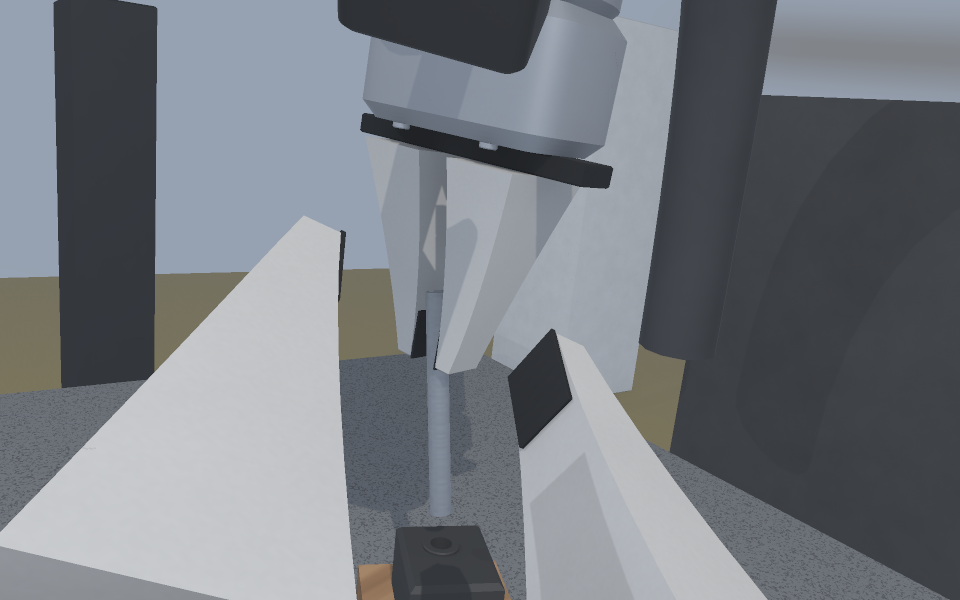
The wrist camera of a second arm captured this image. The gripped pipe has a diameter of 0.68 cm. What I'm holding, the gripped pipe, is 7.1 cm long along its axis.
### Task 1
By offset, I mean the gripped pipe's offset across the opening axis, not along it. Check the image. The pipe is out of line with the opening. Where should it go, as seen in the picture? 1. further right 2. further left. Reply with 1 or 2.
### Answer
1
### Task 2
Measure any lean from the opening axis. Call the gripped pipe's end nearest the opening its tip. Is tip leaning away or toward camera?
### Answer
toward
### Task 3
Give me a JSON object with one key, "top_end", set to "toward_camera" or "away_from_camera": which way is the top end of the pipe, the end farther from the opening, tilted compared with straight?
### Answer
{"top_end": "away_from_camera"}
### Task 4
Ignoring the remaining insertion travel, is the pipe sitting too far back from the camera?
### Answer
Yes.
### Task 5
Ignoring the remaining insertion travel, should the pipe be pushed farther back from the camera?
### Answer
No.
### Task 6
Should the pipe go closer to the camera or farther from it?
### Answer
Closer
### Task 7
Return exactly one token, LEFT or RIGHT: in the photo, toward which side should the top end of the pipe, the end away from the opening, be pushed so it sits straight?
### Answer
RIGHT
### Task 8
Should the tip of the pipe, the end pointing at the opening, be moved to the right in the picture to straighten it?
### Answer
No
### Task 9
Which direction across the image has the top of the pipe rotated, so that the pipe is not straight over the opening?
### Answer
Left
